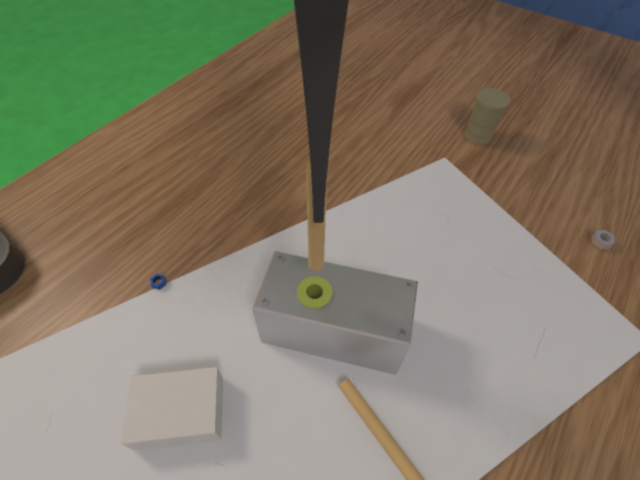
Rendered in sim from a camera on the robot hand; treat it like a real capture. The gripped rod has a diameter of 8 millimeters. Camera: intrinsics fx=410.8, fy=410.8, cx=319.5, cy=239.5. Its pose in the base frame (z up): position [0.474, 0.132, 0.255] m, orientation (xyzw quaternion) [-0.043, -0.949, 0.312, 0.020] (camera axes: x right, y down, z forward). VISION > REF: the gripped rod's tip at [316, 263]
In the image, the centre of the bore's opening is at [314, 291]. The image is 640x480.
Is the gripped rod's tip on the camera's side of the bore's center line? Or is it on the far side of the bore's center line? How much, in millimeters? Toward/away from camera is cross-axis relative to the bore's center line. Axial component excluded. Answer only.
Camera's side, 0.7 mm

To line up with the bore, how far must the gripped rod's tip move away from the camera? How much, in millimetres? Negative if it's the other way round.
0.7

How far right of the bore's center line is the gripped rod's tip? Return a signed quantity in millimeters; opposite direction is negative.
0.8

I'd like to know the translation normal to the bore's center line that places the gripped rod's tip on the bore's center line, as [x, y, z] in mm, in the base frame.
[0.7, -0.7, 0.0]

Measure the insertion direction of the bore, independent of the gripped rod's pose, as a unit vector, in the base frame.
[0.00, 0.00, -1.00]

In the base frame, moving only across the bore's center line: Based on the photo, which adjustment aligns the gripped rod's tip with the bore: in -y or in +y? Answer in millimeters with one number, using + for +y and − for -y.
-0.7
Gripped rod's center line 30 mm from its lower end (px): [316, 227]
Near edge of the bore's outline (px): [314, 299]
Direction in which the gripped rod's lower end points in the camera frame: [-0.01, 0.59, 0.80]
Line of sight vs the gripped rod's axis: 33°
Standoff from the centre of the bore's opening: 29.6 mm
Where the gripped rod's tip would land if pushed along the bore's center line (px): [316, 292]
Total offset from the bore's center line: 1.0 mm
